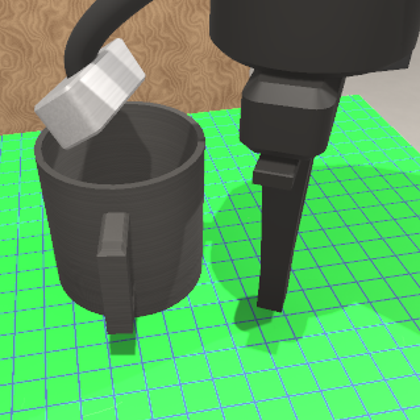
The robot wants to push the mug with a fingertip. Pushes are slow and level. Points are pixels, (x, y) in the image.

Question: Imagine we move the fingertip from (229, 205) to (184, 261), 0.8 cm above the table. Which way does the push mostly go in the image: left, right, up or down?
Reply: down

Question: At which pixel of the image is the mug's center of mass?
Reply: (125, 224)

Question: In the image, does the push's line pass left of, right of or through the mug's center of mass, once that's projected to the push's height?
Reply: Right of it

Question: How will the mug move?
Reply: It slides, and turns clockwise by about 30° (seen from above).
